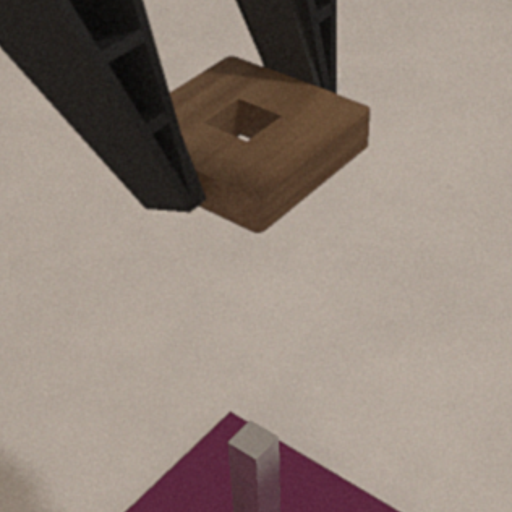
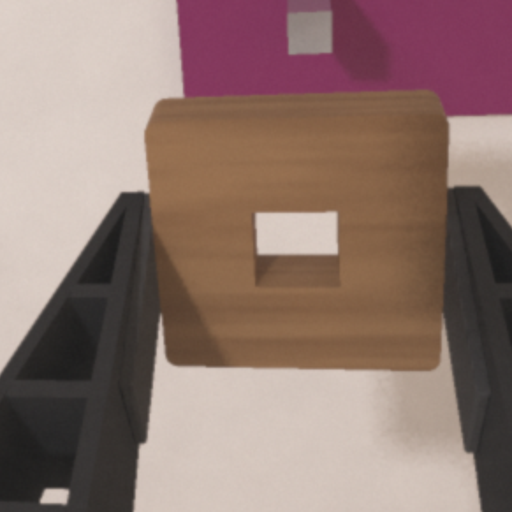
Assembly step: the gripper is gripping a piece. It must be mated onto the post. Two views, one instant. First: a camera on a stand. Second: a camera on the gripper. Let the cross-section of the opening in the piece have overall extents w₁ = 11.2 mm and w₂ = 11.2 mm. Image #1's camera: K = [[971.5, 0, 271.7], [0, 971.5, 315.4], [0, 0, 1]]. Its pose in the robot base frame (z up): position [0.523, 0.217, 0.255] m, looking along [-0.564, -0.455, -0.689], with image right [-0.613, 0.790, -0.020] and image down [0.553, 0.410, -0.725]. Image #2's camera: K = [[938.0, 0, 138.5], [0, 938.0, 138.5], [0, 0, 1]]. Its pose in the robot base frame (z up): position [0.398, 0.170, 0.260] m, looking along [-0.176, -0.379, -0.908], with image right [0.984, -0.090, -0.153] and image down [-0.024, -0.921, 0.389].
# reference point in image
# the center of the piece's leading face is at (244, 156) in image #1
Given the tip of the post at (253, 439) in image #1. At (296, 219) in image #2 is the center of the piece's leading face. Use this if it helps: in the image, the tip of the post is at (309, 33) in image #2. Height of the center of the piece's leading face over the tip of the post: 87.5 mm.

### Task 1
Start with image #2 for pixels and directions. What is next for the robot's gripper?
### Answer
Shift the piece 2.9 mm right and 0.9 mm closer to the camera. Then push it straight on.
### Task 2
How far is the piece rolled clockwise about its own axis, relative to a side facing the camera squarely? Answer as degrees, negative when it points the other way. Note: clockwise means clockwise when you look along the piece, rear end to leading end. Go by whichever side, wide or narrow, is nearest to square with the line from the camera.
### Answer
-1.6
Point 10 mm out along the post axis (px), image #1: (252, 414)
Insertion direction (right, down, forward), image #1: [0.02, 0.72, 0.69]
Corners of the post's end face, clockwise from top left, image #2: (287, 13), (331, 11), (331, 52), (288, 54)
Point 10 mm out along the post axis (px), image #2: (310, 46)
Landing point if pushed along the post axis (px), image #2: (296, 37)
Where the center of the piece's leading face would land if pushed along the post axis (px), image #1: (257, 431)
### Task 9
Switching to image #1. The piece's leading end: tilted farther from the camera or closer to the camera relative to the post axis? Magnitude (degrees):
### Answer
0.0°
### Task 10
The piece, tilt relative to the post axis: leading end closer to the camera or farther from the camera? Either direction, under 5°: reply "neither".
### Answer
neither
